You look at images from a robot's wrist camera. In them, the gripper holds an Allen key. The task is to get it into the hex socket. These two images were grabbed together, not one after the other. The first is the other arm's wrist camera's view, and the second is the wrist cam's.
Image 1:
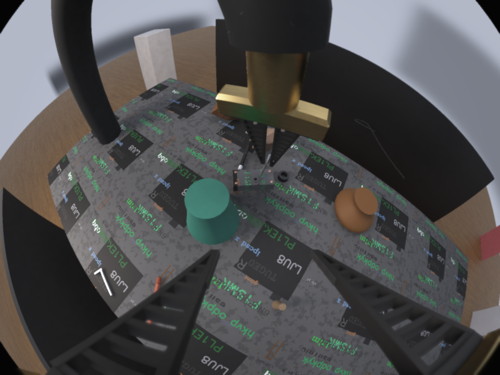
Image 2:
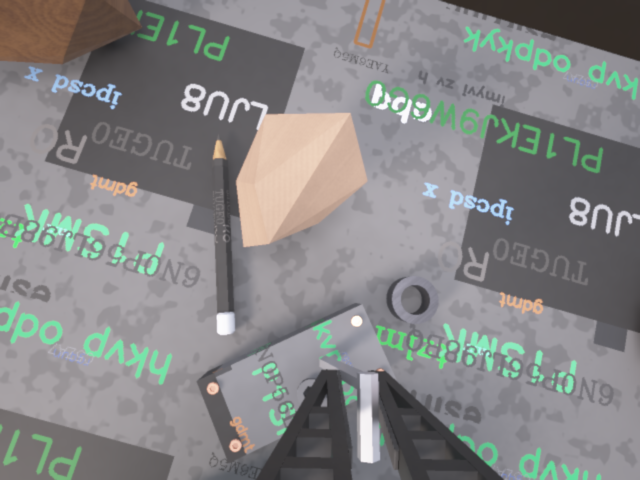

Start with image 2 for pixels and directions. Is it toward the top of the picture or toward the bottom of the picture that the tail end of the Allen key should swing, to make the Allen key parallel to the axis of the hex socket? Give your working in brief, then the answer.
Tip at (325, 362)
50 mm back along its center line: (363, 382)
If it were straight, that would be at (338, 396)
The difference has a component of 13.5 px toward the top of the picture
At about 3.64 px/mm, that's 13.5 / 3.64 = 3.7 mm
Its tail end leans asin(3.7 / 50) = 4° that way, so its tip points toward the bottom of the picture
Answer: down
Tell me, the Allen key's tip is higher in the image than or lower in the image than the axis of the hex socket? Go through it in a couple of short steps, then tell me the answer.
Tip at (325, 362), hex socket at (311, 394)
Gap along the axis ≈ 0.6 mm
Pushed straight in, it lands at (325, 362)
Its miss has a component of 31.5 px toward the top of the picture
Scale that way ≈ 2.47 px/mm
Offset = 31.5 / 2.47 = 12.8 mm
Answer: higher
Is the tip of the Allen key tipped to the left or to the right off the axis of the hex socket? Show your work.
Tip at (325, 362)
50 mm back along its center line: (363, 382)
If it were straight, that would be at (338, 396)
The difference has a component of 25.4 px to the right
At about 3.44 px/mm, that's 25.4 / 3.44 = 7.4 mm
Its tail end leans asin(7.4 / 50) = 9° that way, so its tip points to the left
Answer: left
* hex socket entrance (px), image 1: (255, 179)
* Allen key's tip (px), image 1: (260, 174)
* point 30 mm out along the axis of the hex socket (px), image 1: (257, 169)
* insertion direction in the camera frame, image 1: [-0.08, 0.51, 0.85]
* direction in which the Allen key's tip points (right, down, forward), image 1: [-0.24, 0.52, 0.82]
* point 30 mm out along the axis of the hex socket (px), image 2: (314, 419)
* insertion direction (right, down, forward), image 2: [-0.06, 0.14, 0.99]
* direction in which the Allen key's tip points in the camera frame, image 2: [-0.21, 0.21, 0.95]
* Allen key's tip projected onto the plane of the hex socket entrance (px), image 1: (260, 174)
